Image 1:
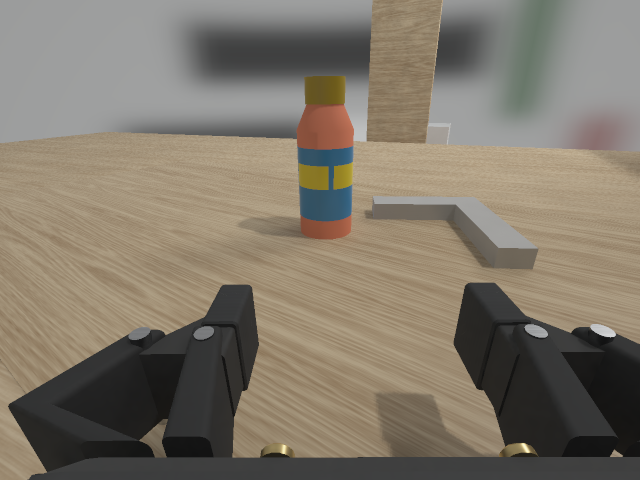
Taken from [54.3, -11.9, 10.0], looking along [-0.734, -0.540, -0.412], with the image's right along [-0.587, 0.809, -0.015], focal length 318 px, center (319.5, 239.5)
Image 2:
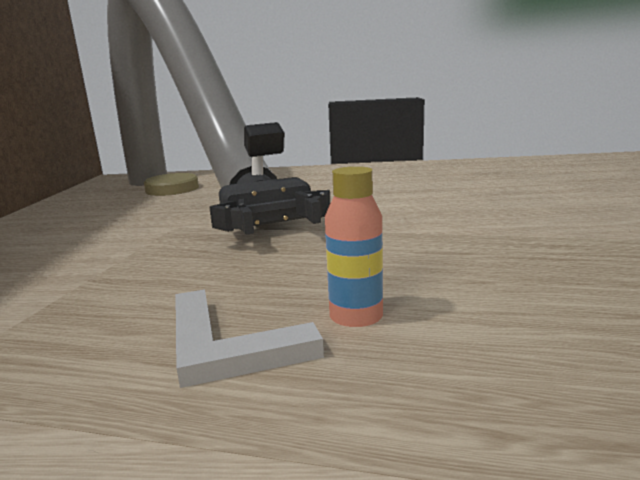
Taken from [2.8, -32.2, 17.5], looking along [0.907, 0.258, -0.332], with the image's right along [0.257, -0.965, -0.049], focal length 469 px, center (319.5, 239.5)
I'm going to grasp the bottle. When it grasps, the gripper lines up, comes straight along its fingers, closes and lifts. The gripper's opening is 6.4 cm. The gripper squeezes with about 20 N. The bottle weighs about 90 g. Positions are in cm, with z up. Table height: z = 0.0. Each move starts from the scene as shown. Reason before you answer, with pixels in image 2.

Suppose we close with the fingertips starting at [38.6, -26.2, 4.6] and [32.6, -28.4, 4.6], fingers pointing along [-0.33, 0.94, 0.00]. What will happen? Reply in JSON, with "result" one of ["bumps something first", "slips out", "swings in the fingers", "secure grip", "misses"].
Open fingertips: [369, 239] and [386, 270]
Their height above the table: 4.6 cm
Way in: clear.
The fingers overlap it by 0.3 cm from their tips.
They meet a corner or a slope.
That's too steep for friction to hold.
Answer: {"result": "slips out"}

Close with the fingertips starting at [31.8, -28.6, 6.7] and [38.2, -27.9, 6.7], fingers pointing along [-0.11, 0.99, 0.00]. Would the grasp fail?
Open fingertips: [387, 246] and [388, 217]
Their height above the table: 6.7 cm
Way in: clear.
Between the pads: nothing. They close 0.4 cm short of it.
Answer: Yes

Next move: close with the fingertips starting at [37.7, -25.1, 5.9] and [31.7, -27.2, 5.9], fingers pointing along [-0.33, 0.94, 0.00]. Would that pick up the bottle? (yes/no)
Open fingertips: [353, 227] and [367, 256]
Their height above the table: 5.9 cm
Way in: clear.
The fingers overlap it by 1.7 cm from their tips.
Width at the pads: 3.9 cm
Once gripped, the pads press on it about 15° from head-on.
Weight: about 90 g
Center of mass: [354, 253]
The pads can hold that.
Answer: yes

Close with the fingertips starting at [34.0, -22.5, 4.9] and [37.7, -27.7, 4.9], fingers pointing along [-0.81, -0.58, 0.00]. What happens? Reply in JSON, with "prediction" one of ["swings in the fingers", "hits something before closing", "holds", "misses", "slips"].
Open fingertips: [309, 255] and [385, 241]
Their height above the table: 4.9 cm
Way in: clear.
The fingers overlap it by 0.6 cm from their tips.
They meet a corner or a slope.
That's too steep for friction to hold.
Answer: {"prediction": "slips"}

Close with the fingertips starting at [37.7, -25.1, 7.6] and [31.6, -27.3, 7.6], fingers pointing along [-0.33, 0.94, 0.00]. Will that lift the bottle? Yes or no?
Open fingertips: [352, 207] and [367, 232]
Their height above the table: 7.6 cm
Way in: clear.
The fingers overlap it by 1.6 cm from their tips.
Width at the pads: 3.9 cm
Once gripped, the pads press on it about 15° from head-on.
Weight: about 90 g
Center of mass: [354, 253]
The pads can hold that.
Answer: Yes
